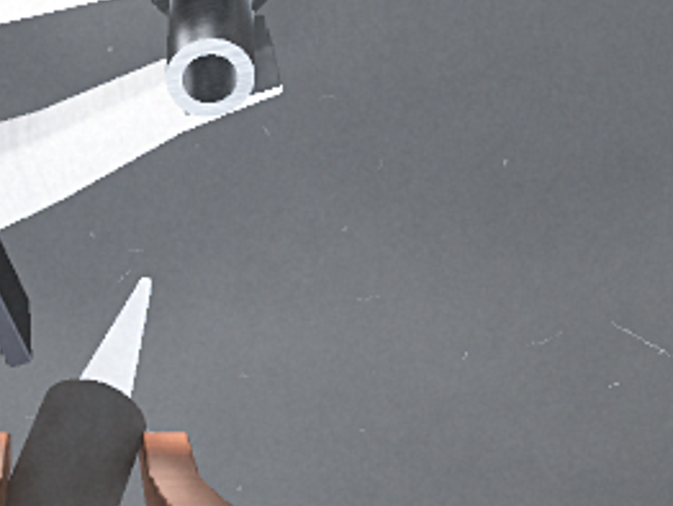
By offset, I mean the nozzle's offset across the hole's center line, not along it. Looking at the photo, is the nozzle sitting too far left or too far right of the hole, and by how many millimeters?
Too far left, 9.2 mm
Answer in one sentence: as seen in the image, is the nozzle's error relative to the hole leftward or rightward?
Its error is leftward.
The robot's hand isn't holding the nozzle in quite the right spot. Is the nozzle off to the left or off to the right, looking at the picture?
It's off to the left.
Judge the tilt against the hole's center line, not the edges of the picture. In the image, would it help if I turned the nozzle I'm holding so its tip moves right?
No
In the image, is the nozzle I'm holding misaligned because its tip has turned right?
Yes
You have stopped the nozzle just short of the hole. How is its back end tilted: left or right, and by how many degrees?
Left, 13°
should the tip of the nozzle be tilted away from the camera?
yes
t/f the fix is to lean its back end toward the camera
true
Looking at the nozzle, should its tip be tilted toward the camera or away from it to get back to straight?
away
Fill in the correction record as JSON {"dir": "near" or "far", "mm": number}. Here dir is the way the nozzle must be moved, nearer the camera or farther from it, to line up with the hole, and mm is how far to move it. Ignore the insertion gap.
{"dir": "near", "mm": 4.1}
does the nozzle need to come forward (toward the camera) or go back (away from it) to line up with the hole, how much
forward, 4.1 mm
